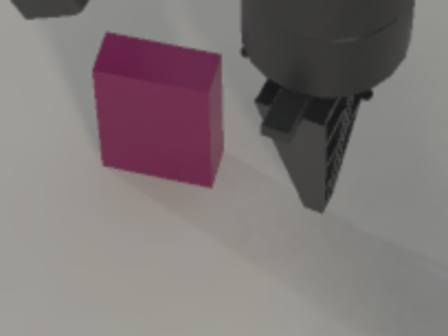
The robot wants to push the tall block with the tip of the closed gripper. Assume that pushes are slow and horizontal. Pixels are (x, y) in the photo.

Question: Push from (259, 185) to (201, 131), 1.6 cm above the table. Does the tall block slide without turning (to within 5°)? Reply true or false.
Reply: false
